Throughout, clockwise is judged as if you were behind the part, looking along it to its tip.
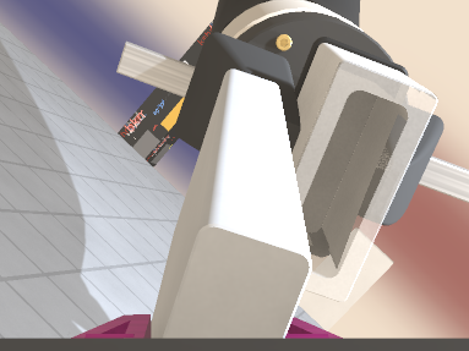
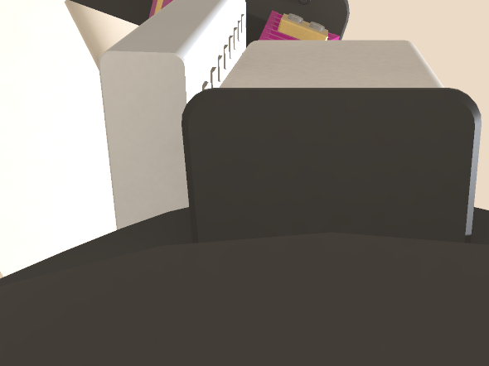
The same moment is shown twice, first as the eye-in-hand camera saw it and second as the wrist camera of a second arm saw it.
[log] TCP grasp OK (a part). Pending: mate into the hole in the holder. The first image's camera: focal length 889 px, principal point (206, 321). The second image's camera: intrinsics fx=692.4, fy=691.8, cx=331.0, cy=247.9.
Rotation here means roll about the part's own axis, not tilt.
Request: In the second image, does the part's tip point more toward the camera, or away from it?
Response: toward

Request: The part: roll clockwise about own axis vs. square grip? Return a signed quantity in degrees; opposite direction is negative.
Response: +17.9

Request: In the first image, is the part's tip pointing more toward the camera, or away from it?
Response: away
